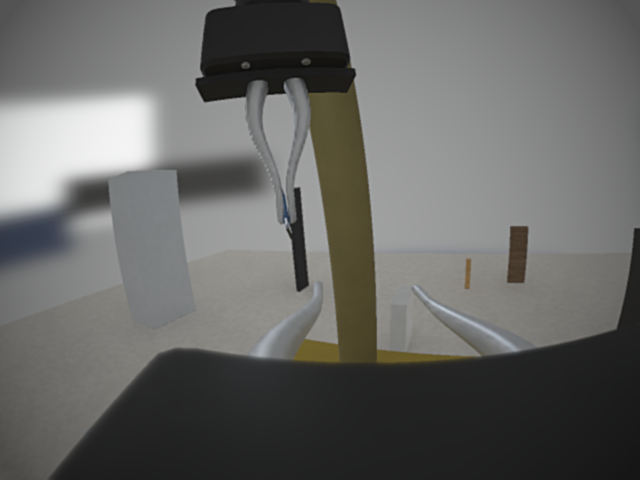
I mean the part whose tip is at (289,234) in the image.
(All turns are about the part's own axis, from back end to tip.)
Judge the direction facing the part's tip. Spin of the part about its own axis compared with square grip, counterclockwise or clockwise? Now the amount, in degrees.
Counterclockwise, 16.6 deg
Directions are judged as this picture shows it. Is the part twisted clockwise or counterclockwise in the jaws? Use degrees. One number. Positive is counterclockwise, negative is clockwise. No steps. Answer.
16.6
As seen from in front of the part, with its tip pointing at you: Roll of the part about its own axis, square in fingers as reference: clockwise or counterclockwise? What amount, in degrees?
Counterclockwise, 16.6 deg
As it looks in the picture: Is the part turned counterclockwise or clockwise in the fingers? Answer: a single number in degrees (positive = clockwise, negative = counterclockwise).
-16.6
